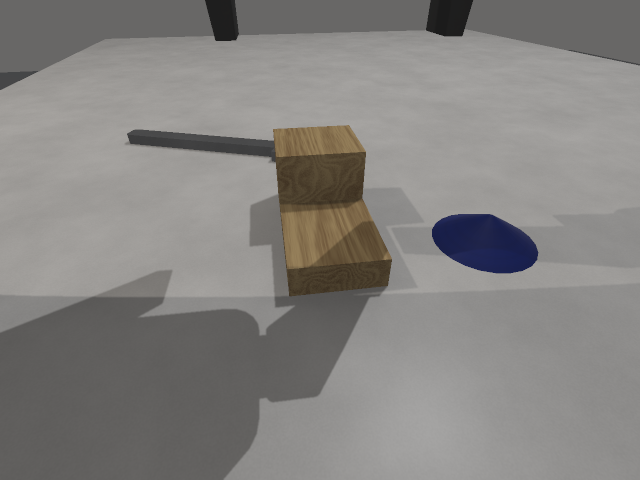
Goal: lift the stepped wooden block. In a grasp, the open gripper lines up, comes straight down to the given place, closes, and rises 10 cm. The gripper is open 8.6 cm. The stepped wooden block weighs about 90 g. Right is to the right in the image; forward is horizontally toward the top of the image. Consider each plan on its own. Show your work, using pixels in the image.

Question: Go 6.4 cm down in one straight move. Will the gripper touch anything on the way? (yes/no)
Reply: Path of the gripper's tip: [339, 35] to [335, 172]
Height above the table: 10.3 cm to 3.9 cm
Nothing is in the way.
Answer: no

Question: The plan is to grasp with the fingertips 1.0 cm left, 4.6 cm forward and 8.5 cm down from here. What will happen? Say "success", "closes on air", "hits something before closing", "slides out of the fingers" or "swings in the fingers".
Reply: Open fingertips: [253, 174] and [379, 166]
Their height above the table: 1.8 cm
Way in: clear.
The fingers overlap it by 2.8 cm from their tips.
Width at the pads: 4.8 cm
Once gripped, the pads press on it head-on.
Weight: about 90 g
Center of mass: [320, 194], 3.5 cm horizontally from the middle of where it's gripped
The pads can hold that.
Answer: success

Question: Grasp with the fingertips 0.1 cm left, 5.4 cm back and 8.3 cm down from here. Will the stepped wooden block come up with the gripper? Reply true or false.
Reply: Open fingertips: [238, 271] and [427, 255]
Their height above the table: 2.0 cm
Way in: clear.
Between the pads: nothing. They close 0.3 cm short of it.
Answer: false
